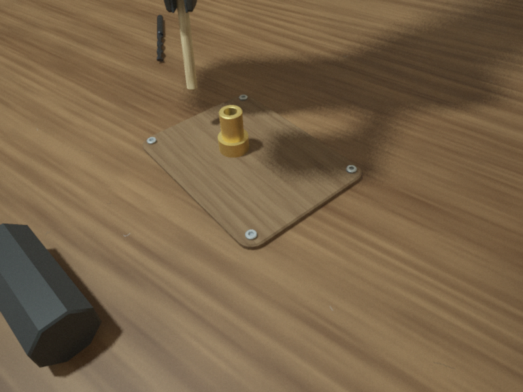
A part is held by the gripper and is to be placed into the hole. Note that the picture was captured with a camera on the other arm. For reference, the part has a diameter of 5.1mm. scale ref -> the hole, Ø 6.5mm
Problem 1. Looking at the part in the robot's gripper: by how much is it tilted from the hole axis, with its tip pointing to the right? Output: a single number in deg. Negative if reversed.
-2

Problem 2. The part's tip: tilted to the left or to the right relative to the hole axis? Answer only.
Left

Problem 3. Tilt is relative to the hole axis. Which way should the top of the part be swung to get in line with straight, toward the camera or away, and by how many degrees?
Toward the camera, 14°

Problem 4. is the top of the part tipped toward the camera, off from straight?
no

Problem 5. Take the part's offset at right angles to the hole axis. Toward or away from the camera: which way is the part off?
Away from the camera

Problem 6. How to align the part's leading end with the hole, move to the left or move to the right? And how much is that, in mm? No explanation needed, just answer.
16.4 mm right

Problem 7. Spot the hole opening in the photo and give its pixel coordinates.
[230, 111]

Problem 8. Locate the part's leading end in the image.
[192, 88]

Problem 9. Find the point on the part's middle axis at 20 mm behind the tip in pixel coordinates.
[187, 47]

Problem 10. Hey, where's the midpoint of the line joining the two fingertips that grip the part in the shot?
[182, 8]

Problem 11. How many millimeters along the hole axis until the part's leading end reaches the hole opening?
0.6 mm

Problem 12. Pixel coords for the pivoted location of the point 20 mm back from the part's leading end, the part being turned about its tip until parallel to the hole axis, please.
[185, 50]

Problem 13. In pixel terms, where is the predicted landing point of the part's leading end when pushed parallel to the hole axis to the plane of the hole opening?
[192, 90]
